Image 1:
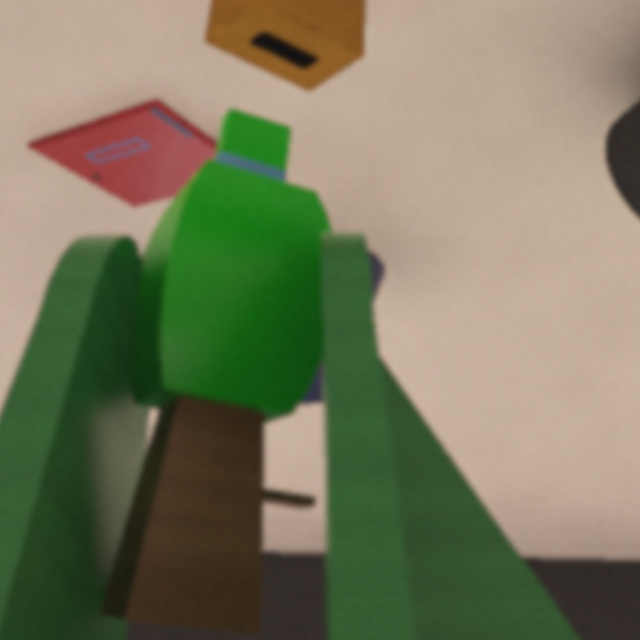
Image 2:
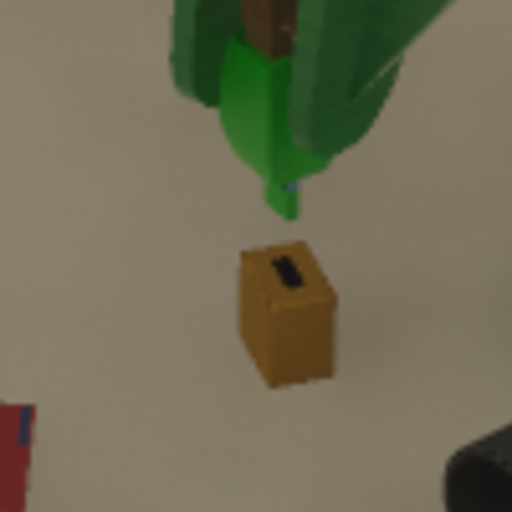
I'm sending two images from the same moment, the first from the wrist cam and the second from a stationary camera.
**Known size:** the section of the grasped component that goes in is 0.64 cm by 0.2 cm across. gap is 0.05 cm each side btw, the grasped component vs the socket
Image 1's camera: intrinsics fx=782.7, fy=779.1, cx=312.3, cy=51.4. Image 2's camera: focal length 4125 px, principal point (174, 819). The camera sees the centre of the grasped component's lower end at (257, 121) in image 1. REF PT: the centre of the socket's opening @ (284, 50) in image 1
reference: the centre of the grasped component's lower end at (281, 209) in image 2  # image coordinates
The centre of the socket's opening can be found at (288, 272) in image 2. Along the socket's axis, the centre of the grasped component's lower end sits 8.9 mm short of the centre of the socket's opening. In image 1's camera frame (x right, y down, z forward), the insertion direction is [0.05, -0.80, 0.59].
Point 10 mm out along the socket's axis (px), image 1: (276, 136)
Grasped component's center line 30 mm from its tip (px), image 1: (199, 484)
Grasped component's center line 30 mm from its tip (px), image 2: (275, 9)
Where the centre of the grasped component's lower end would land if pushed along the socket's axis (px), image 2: (279, 265)
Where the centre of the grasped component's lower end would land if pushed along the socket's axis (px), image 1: (265, 45)

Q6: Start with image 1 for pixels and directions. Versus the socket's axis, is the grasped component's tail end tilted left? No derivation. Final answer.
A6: Yes

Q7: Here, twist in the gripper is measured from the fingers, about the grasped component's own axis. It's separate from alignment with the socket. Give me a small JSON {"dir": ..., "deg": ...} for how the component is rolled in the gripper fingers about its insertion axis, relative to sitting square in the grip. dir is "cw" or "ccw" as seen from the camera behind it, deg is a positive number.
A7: {"dir": "cw", "deg": 26}

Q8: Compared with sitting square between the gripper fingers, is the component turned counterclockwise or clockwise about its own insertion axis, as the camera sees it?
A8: Clockwise

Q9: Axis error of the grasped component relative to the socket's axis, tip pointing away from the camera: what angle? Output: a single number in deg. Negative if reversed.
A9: -1

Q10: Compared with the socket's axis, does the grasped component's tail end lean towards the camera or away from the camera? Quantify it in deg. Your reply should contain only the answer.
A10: Away, 1°

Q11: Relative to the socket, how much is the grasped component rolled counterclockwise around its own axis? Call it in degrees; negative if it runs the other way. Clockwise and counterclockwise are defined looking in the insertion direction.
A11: 12

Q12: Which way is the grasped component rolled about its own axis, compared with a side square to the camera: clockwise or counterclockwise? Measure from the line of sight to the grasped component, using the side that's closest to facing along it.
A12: Clockwise
